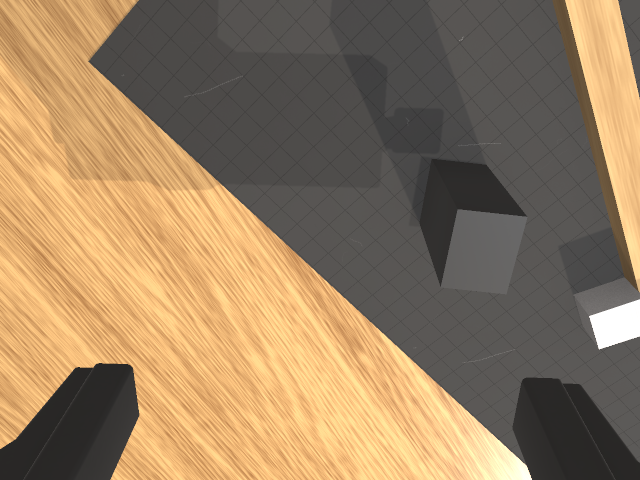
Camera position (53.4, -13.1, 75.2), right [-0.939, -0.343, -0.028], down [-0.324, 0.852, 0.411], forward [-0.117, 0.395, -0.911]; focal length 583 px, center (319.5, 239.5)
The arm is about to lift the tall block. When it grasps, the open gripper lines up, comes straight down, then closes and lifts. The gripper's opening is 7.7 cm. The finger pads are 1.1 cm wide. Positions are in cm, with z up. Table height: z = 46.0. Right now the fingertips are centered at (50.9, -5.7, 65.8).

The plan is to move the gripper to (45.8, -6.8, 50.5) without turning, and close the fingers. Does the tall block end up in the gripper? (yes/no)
yes

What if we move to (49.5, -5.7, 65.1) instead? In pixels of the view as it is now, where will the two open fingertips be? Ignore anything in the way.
(206, 387) and (562, 400)

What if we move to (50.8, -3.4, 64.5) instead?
(134, 431) and (456, 443)

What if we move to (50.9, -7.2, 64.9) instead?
(165, 311) and (537, 322)
